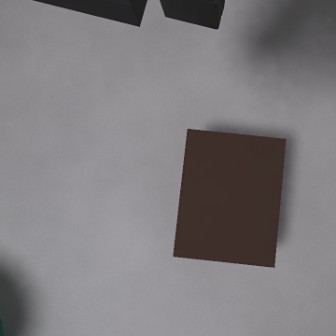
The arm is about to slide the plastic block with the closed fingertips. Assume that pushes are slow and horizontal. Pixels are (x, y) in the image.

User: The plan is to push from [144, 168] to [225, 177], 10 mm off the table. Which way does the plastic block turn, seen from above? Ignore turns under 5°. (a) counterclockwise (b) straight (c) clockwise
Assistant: c
